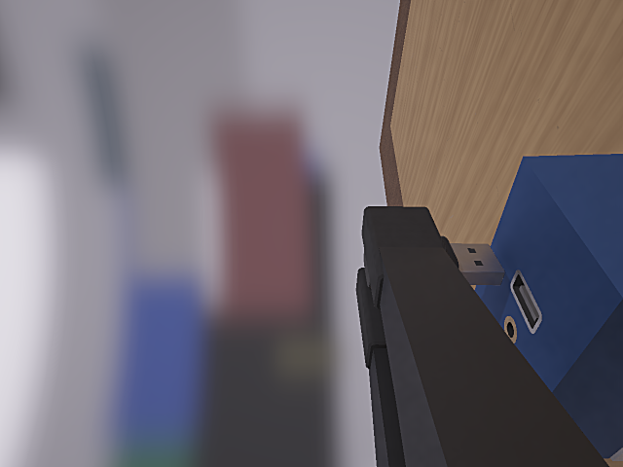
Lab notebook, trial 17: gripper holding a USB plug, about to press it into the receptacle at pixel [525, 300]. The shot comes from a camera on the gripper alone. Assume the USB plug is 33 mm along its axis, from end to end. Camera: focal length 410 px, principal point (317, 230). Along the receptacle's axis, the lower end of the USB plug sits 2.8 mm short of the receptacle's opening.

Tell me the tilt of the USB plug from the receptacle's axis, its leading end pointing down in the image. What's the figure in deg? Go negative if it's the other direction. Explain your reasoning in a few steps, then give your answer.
Leading end at (494, 263)
10 mm back along its center line: (456, 263)
If it were straight, that would be at (456, 264)
The difference has a component of 1.3 px up in the image
At about 3.86 px/mm, that's 1.3 / 3.86 = 0.3 mm
Its tail end leans asin(0.3 / 10) = 2° that way, so its leading end points down in the image
Final answer: +2
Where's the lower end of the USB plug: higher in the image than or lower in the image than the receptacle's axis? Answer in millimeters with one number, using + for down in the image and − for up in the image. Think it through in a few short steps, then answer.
Leading end at (494, 263), receptacle at (525, 300)
Gap along the axis ≈ 2.8 mm
Pushed straight in, it lands at (505, 263)
Its miss has a component of 37.5 px up in the image
Scale that way ≈ 4.08 px/mm
Offset = 37.5 / 4.08 = 9.2 mm
Final answer: -9.2
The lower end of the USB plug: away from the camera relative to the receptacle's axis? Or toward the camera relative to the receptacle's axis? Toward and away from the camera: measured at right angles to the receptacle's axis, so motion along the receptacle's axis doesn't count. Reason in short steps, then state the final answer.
Leading end at (494, 263), receptacle at (525, 300)
Gap along the axis ≈ 2.8 mm
Pushed straight in, it lands at (505, 263)
Its miss has a component of 16.3 px away from the camera
Scale that way ≈ 1.87 px/mm
Offset = 16.3 / 1.87 = 8.7 mm
Final answer: Away
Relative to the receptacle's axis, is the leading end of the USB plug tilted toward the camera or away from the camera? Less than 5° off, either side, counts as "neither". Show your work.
Leading end at (494, 263)
10 mm back along its center line: (456, 263)
If it were straight, that would be at (456, 264)
The difference has a component of 0.5 px toward the camera
At about 1.26 px/mm, that's 0.5 / 1.26 = 0.4 mm
Its tail end leans asin(0.4 / 10) = 2° that way, so its leading end points away from the camera
Final answer: neither
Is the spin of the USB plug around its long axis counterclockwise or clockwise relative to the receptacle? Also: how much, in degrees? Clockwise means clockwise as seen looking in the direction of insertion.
Counterclockwise, 8°
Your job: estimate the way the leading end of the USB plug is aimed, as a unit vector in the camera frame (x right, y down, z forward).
[1.00, 0.01, 0.02]
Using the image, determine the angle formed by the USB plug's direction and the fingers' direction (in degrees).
90°
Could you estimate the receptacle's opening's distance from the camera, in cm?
11.0 cm
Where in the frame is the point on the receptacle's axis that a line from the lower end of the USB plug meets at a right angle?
(513, 300)
